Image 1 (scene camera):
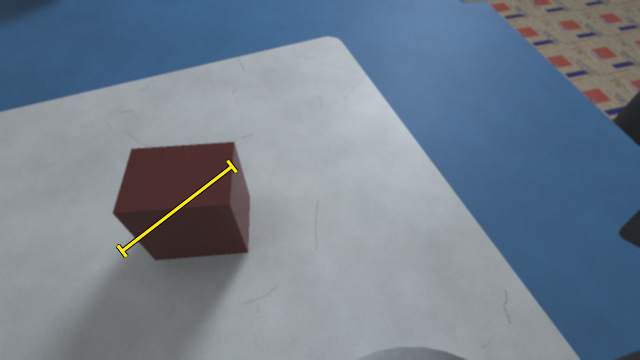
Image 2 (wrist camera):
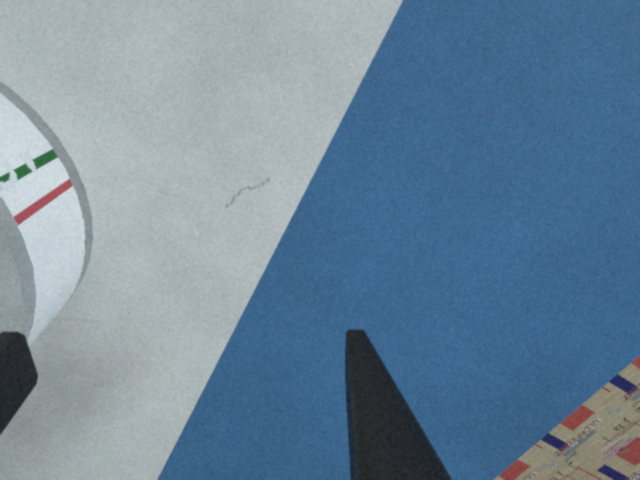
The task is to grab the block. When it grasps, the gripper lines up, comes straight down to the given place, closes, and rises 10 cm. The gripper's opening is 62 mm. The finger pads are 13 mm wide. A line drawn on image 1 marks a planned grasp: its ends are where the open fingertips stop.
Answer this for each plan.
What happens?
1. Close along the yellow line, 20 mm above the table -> It's held firmly, and lifts cleanly.
